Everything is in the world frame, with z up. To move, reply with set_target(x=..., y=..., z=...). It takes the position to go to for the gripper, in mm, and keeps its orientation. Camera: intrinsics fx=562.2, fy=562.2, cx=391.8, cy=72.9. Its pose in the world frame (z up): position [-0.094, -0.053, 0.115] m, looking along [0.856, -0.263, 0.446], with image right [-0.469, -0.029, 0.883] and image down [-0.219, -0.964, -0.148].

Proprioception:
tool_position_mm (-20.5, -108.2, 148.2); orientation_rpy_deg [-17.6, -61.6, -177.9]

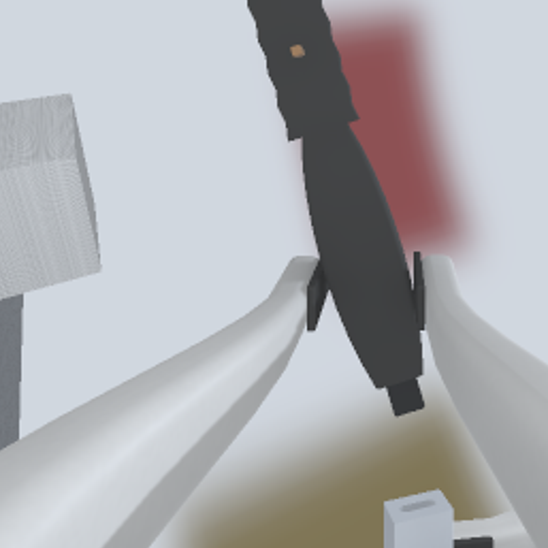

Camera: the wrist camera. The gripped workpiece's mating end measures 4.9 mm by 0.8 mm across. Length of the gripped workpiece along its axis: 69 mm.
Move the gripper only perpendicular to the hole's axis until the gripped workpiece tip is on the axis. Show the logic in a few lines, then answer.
Now at (-20.5, -108.2, 148.2)
Move by (-1.5, 0.4, 0.4)
x: -20.5 - 1.5 = -22.0
y: -108.2 + 0.4 = -107.8
z: 148.2 + 0.4 = 148.6
Final answer: set_target(x=-22.0, y=-107.8, z=148.6)
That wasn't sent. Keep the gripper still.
set_target(x=-20.5, y=-108.2, z=148.2)
